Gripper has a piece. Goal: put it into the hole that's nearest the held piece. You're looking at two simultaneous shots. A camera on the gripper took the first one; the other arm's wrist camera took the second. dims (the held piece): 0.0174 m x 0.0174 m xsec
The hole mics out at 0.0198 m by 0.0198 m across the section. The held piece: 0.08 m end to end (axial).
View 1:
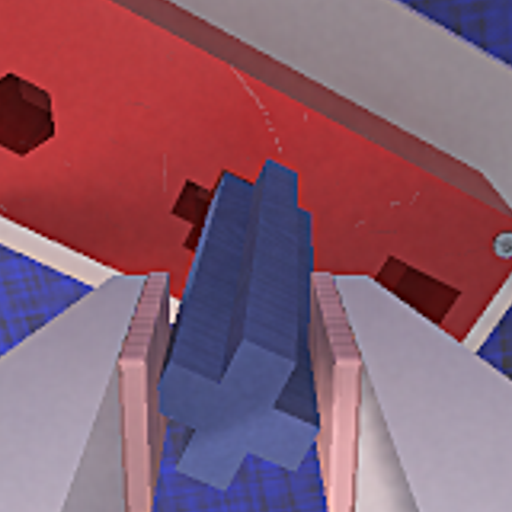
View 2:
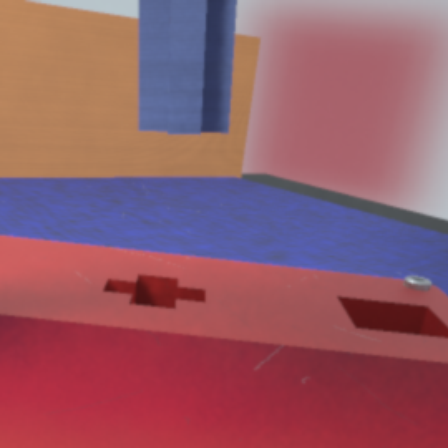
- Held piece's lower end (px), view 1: (261, 207)
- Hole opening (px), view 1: (219, 216)
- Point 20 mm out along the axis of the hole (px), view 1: (217, 250)
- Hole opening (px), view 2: (155, 290)
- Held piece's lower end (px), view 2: (183, 131)
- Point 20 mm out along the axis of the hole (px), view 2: (165, 184)
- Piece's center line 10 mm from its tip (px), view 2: (185, 74)
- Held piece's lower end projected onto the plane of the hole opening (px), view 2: (168, 271)
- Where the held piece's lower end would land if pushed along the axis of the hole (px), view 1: (258, 164)
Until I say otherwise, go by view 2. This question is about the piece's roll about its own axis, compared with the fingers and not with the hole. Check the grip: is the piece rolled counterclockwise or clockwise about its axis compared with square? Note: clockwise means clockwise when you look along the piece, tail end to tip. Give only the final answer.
Clockwise
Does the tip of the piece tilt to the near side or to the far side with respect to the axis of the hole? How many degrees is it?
1° to the near side
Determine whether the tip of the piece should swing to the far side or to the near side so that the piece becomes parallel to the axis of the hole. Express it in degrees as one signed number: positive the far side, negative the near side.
+1
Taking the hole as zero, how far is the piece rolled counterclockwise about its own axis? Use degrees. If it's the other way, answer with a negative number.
+3
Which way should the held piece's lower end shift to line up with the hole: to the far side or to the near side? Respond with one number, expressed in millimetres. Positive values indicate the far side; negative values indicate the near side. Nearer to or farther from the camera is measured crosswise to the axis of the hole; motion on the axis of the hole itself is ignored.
-14
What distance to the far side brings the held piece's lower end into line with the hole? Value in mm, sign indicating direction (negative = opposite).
-14
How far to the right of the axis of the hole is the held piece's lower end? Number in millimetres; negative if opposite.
+2
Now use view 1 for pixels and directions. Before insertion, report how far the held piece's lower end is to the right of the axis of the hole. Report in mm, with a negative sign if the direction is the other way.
+8
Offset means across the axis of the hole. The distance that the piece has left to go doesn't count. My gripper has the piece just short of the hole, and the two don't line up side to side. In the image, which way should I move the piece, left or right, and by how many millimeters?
Left, 8 mm
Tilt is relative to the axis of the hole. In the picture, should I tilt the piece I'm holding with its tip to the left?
Yes
